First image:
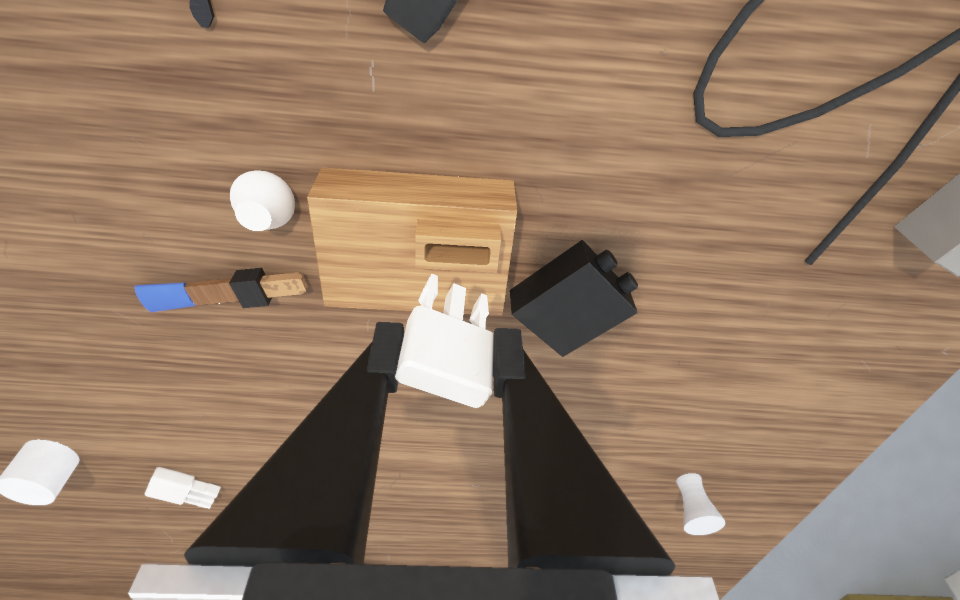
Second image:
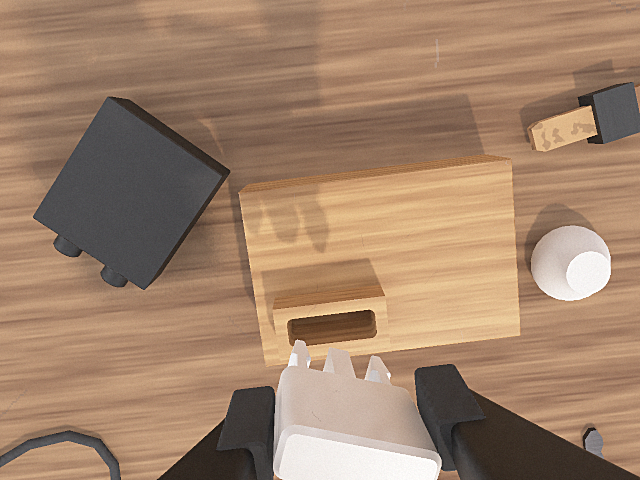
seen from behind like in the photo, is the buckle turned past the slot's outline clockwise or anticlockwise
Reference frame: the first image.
clockwise
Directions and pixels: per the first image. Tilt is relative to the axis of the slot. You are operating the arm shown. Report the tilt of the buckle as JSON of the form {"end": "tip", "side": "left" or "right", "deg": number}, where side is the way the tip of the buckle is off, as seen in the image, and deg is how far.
{"end": "tip", "side": "right", "deg": 3.0}
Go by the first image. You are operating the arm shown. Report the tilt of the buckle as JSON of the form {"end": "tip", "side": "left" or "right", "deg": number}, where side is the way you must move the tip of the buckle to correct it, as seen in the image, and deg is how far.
{"end": "tip", "side": "left", "deg": 3.0}
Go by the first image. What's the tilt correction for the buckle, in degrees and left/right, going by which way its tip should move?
3.0° left
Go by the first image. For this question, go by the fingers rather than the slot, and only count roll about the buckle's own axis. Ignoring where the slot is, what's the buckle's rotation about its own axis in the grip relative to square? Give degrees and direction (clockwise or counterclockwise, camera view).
21.0° clockwise
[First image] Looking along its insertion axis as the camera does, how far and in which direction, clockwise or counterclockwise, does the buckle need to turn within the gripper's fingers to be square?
It needs to turn 21.0° counterclockwise in the fingers.
